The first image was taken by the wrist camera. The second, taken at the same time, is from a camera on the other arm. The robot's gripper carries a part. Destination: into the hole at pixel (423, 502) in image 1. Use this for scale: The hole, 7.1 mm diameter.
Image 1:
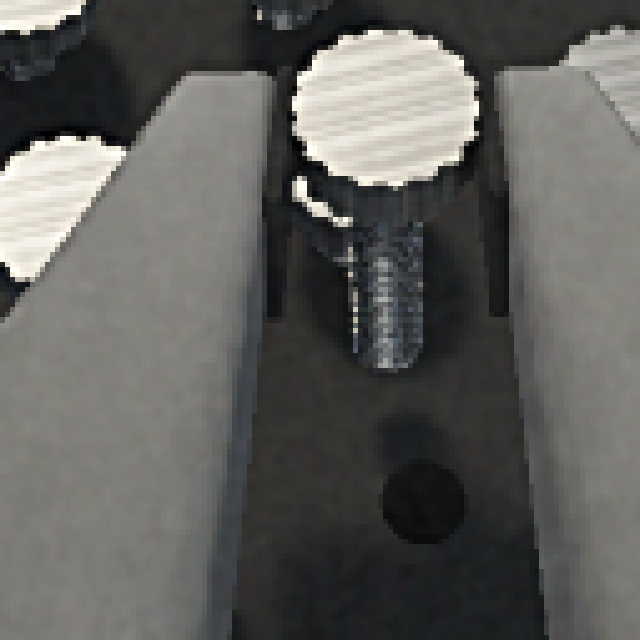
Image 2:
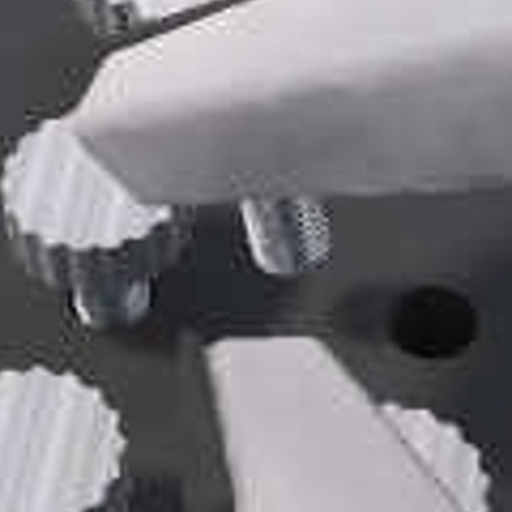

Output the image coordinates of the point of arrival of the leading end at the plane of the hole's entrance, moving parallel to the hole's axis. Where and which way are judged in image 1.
[379, 391]
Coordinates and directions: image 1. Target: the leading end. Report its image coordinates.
[387, 341]
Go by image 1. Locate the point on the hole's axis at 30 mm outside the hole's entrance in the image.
[458, 325]
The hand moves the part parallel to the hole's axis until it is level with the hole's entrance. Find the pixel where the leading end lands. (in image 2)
[299, 322]
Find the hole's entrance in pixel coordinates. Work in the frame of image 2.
[432, 322]
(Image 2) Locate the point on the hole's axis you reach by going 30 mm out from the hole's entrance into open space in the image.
[416, 45]
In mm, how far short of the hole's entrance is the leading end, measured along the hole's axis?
8.7 mm
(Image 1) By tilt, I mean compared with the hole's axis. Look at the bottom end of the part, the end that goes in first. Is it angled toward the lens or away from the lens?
toward
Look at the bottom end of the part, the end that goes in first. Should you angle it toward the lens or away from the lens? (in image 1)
away
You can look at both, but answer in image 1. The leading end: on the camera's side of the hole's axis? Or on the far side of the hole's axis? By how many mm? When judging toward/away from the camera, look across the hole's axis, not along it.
Far side, 8.7 mm
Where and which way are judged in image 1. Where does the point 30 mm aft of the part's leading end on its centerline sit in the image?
[385, 123]
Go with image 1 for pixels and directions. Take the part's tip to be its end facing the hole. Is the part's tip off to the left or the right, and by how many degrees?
The right, 5°
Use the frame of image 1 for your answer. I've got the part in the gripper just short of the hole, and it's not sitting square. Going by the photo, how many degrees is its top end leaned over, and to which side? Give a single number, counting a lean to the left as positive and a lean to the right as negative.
5°
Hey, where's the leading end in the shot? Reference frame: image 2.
[292, 246]
